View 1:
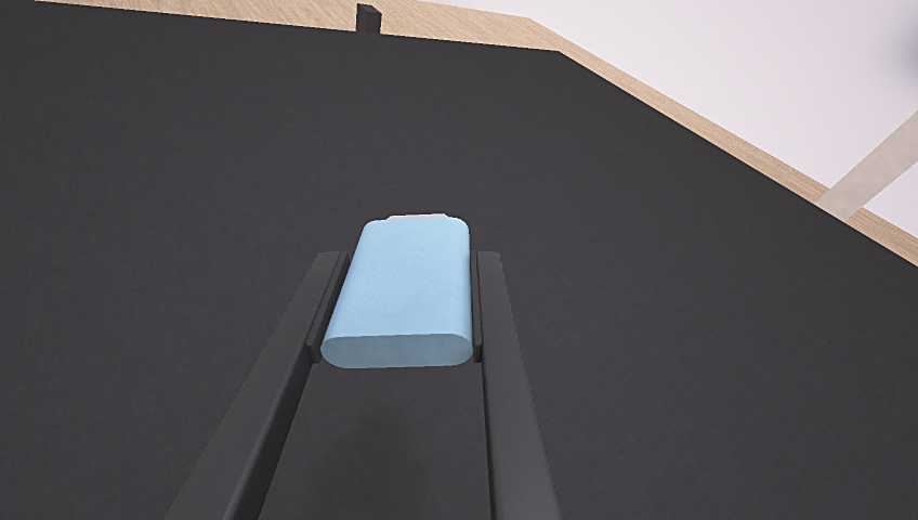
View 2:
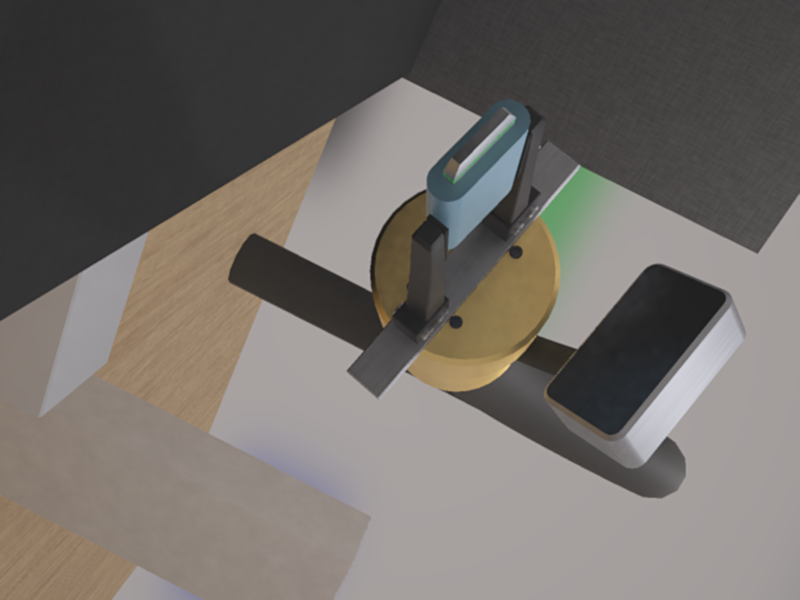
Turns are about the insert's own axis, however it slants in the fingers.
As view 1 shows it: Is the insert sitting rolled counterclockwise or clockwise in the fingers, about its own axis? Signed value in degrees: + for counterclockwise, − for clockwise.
3
